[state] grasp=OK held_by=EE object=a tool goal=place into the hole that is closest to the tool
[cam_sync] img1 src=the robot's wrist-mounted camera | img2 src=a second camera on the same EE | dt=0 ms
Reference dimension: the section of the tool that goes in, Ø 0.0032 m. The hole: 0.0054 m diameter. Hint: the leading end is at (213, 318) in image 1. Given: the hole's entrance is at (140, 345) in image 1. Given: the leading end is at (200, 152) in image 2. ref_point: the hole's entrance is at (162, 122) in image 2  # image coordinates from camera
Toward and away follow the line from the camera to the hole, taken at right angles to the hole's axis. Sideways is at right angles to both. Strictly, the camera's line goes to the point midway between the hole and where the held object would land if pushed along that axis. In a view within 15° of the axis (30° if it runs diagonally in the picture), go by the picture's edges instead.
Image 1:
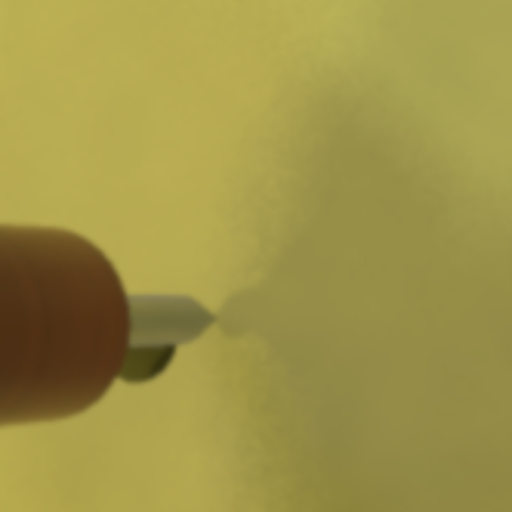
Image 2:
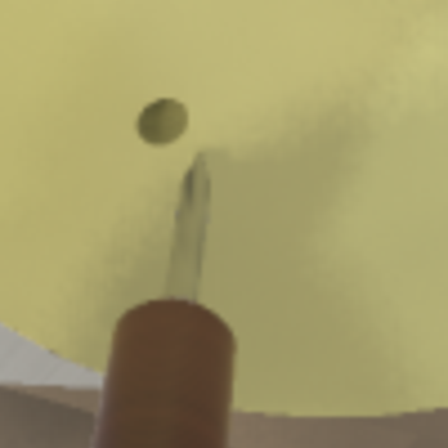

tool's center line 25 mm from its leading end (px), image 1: (24, 324)
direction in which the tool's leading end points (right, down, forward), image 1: [0.42, 0.00, 0.91]
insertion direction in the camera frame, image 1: [0.39, 0.36, 0.85]
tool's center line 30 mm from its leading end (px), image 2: (163, 420)
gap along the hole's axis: 0 mm
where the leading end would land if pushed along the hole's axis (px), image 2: (199, 150)
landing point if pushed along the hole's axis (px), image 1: (214, 319)
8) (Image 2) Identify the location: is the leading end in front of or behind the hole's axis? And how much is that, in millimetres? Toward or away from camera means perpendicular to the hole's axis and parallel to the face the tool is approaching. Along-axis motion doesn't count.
behind, 5 mm
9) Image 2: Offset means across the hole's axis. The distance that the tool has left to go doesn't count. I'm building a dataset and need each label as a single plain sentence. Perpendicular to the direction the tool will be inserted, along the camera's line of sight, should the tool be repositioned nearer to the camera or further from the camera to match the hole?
It should be repositioned nearer to the camera.
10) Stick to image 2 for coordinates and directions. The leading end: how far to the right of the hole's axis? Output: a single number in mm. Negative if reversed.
2
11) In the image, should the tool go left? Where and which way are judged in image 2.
Yes
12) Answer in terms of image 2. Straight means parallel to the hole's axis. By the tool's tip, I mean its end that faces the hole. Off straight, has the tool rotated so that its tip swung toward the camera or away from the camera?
Toward the camera
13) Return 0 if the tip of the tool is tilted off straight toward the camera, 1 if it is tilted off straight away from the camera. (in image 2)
0
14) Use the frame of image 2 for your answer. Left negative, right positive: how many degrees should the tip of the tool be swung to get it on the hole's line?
-21°
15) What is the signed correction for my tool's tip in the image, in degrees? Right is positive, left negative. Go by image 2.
-21°
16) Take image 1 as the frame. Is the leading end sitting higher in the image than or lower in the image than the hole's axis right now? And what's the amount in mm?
higher, 5 mm
